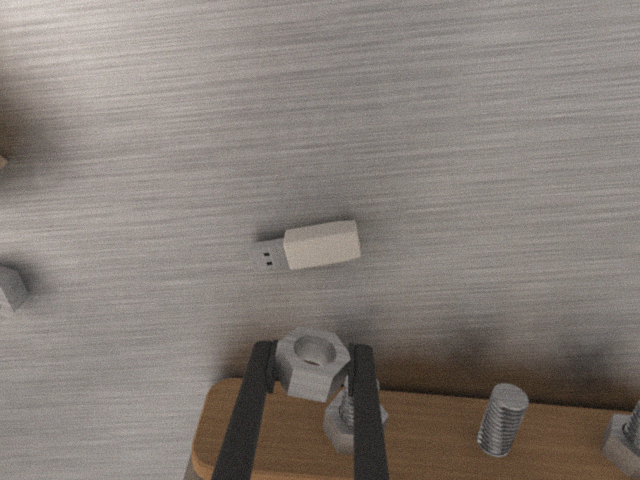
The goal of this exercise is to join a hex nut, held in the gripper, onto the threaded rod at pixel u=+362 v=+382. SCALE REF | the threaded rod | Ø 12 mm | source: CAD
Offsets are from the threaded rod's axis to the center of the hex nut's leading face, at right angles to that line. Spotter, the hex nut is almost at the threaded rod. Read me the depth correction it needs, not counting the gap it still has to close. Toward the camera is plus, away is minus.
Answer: -13.9 mm
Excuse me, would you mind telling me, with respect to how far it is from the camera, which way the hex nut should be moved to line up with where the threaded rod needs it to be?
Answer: Farther from the camera
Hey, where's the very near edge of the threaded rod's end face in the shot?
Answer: (361, 395)
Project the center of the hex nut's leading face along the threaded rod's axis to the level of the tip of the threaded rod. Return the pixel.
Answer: (305, 406)
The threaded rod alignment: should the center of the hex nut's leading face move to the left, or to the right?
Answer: Right
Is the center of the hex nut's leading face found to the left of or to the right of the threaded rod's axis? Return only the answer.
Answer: Left
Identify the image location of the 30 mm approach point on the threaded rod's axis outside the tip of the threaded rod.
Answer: (374, 311)
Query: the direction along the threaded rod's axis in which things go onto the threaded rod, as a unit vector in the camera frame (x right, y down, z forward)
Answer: [-0.08, 0.86, 0.49]
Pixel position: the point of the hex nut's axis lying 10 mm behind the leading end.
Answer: (315, 350)
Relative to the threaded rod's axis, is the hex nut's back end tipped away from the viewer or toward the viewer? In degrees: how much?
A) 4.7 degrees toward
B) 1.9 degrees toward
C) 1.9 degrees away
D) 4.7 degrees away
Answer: C
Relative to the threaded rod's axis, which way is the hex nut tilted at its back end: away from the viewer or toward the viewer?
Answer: Away
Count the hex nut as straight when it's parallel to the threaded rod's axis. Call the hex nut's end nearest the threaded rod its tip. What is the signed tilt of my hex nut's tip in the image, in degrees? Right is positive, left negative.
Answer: -7.0°
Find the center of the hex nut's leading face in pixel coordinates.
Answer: (308, 375)
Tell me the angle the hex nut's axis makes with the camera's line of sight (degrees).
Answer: 47.1 degrees
